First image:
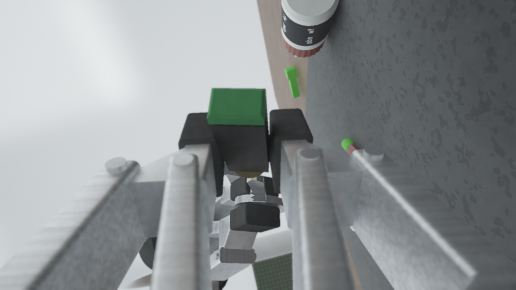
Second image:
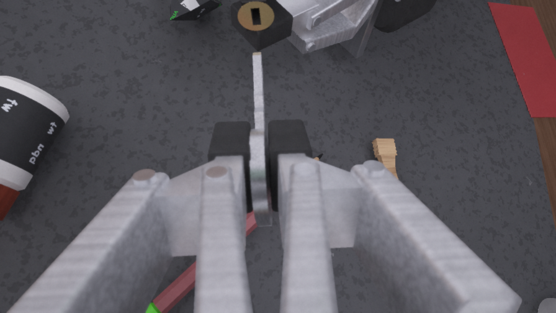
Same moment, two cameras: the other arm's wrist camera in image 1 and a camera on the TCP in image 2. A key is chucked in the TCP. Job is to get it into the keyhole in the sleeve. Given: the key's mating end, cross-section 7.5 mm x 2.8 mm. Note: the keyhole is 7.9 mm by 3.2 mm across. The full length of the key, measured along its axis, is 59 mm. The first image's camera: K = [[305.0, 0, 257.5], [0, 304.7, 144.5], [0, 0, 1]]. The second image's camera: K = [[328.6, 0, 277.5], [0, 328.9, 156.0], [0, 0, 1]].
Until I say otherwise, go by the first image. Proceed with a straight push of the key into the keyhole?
Yes. It's lined up and straight, so slide it straight in.
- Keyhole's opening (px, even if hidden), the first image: (249, 160)
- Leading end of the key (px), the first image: (253, 176)
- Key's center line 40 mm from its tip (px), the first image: (259, 202)
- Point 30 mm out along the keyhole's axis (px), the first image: (255, 186)
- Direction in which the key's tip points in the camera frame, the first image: [-0.06, -0.43, -0.90]
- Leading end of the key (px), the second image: (257, 54)
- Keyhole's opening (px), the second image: (255, 16)
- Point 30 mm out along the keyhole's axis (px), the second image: (258, 83)
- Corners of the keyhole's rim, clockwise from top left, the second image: (250, 8), (259, 7), (261, 24), (252, 25)
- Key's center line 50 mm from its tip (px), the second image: (262, 192)
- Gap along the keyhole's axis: 17.8 mm
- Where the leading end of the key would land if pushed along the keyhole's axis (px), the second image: (255, 16)
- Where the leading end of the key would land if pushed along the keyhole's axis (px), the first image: (250, 160)
